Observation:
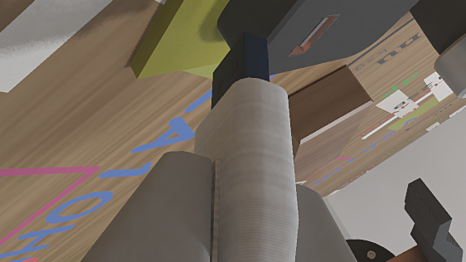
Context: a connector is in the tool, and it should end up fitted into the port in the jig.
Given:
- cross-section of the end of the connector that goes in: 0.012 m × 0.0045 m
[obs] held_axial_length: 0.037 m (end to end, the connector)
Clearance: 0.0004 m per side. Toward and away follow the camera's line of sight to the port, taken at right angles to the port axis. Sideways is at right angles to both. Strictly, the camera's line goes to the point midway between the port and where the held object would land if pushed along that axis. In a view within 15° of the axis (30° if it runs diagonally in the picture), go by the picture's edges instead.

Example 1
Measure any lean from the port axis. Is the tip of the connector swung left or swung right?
It's swung right.

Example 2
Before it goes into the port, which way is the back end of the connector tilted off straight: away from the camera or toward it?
The back end is tilted 27° toward the camera.

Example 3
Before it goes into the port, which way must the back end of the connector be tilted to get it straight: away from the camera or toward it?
The back end must be tilted 27° away from the camera.

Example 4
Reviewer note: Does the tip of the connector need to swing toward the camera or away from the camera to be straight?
The tip needs to swing 27° toward the camera.

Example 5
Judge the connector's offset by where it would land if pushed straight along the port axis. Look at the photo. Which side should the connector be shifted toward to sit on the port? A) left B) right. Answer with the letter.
B

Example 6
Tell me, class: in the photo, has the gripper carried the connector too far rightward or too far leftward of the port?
It has carried it too far leftward.

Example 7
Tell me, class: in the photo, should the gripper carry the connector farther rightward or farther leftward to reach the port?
It should carry it farther rightward.

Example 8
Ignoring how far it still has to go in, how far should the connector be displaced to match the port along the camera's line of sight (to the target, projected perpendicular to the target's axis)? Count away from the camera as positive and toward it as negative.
+20.0 mm

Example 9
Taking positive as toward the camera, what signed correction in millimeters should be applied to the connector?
-20.0 mm
